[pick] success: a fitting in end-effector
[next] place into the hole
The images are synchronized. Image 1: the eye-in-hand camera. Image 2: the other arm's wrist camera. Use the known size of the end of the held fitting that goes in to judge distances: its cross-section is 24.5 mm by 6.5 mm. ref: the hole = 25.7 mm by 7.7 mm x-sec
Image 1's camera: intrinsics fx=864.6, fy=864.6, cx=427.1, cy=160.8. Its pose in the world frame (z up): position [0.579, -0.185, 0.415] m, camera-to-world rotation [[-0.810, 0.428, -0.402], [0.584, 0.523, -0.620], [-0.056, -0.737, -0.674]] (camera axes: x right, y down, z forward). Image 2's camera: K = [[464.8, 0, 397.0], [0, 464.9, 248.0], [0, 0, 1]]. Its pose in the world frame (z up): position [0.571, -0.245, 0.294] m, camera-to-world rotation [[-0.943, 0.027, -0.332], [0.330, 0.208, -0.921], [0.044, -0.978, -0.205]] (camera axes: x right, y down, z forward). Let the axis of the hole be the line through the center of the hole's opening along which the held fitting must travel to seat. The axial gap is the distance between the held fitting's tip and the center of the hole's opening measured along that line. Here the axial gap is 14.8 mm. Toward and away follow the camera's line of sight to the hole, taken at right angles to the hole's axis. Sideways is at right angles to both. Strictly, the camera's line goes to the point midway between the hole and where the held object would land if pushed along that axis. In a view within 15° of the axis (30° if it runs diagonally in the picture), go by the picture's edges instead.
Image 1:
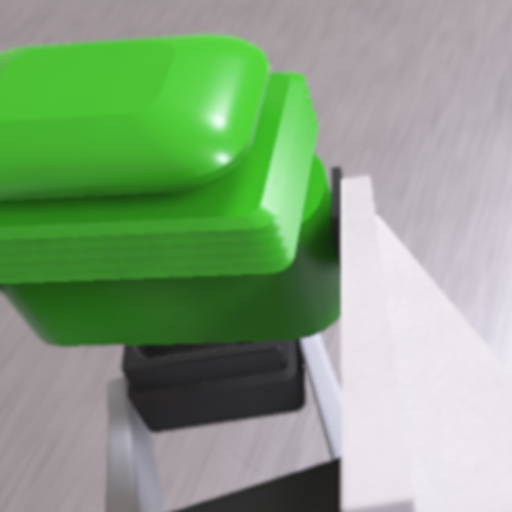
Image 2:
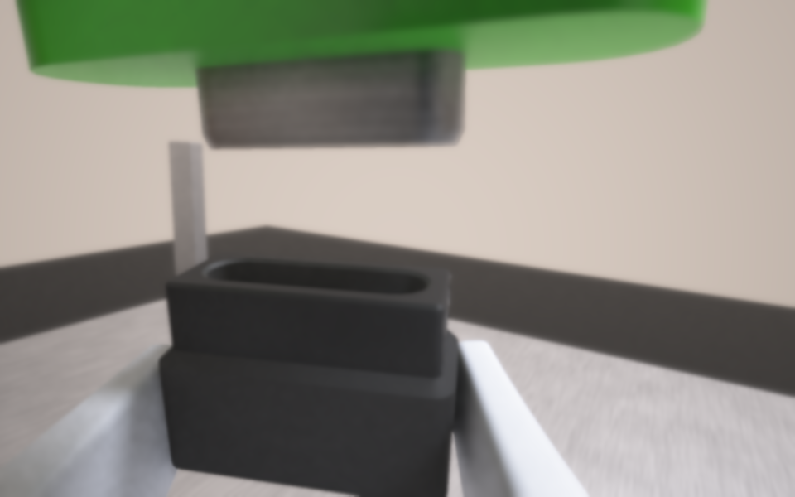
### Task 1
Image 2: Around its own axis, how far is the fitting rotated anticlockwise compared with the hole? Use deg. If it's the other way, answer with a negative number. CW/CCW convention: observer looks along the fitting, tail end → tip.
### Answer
-10
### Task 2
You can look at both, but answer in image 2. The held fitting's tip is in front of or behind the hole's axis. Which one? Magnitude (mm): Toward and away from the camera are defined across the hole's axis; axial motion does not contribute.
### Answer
In front, 8 mm
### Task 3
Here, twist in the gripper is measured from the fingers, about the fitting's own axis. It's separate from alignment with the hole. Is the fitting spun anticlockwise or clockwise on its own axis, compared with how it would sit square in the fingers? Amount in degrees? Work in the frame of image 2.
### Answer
Clockwise, 10°
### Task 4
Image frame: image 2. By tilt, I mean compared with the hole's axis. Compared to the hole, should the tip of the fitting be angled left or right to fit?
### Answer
Left.
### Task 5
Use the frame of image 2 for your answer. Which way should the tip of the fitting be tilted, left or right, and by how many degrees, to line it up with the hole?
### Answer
Left, 2 degrees
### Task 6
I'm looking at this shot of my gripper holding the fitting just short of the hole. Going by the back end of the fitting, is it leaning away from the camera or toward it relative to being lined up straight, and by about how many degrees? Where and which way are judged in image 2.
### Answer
Away from the camera, 3°
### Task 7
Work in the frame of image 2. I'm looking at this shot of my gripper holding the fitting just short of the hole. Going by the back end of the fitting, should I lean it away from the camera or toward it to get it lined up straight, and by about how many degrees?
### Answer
Toward the camera, 3°
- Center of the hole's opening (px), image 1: (201, 332)
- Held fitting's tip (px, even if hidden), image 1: (201, 319)
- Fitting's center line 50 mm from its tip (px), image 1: (93, 106)
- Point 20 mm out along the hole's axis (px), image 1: (174, 271)
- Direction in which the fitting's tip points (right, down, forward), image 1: [0.11, 0.70, 0.70]
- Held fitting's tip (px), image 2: (326, 147)
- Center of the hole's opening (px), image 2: (315, 274)
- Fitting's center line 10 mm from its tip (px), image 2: (320, 24)
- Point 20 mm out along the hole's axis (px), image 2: (310, 89)
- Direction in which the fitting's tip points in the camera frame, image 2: [0.02, 0.97, 0.23]
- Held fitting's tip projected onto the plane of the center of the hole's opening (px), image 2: (329, 302)
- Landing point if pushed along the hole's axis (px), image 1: (220, 363)
